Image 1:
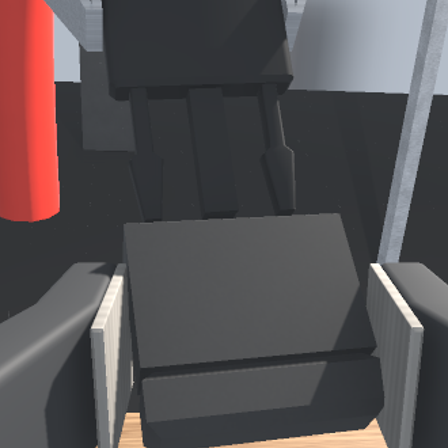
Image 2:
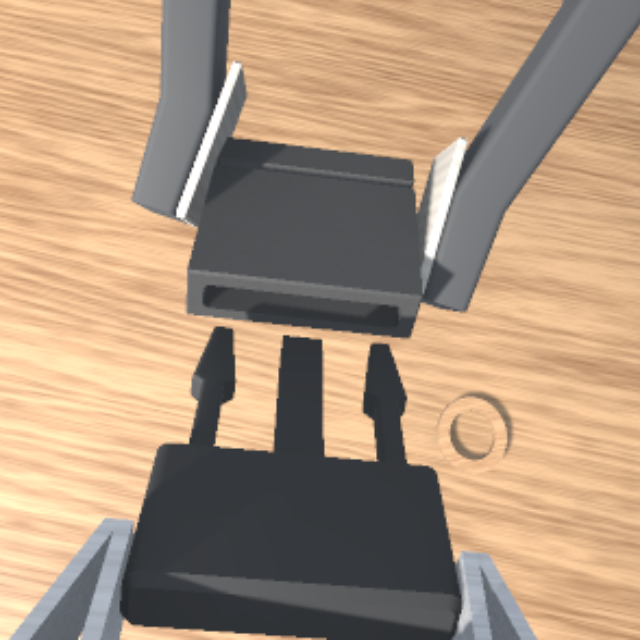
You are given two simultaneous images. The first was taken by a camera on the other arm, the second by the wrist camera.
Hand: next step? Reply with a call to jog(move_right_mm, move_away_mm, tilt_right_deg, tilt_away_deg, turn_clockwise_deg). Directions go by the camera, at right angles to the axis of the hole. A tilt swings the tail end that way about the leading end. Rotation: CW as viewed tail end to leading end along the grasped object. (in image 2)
jog(-0.4, -2.7, -2, 17, -1)
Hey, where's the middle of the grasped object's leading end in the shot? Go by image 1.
(220,217)
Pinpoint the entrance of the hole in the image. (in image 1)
(230,234)
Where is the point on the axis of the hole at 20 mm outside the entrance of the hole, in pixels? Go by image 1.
(212,145)
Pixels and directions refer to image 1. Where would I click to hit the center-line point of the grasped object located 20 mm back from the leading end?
(206,114)
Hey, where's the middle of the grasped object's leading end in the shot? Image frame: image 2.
(301,346)
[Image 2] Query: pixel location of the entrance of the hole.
(302,307)
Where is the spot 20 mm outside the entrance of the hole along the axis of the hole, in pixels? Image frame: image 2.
(292,422)
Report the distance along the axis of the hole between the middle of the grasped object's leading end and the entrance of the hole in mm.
5.5 mm
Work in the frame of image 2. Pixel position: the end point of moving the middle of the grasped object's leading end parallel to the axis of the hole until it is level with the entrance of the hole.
(303,318)
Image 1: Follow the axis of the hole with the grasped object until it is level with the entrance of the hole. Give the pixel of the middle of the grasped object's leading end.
(225,243)
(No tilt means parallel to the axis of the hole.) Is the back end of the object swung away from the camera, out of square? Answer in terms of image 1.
No
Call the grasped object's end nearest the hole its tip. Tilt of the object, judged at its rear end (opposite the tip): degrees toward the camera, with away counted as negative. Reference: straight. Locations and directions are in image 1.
16.6°
